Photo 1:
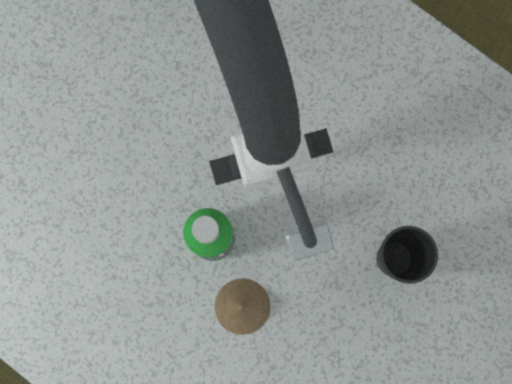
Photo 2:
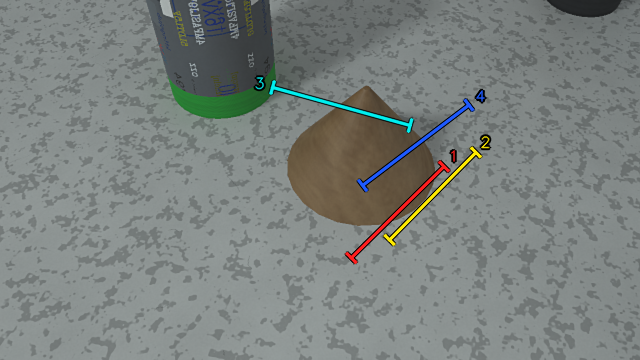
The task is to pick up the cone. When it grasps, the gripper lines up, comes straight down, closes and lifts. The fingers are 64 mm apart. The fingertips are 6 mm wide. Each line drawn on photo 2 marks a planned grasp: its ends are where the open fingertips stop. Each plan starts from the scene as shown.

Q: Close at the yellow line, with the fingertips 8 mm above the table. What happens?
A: The fingers miss it, and close on air.

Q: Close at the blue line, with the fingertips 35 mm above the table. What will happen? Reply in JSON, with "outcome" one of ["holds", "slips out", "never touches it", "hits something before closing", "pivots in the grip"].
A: {"outcome": "never touches it"}
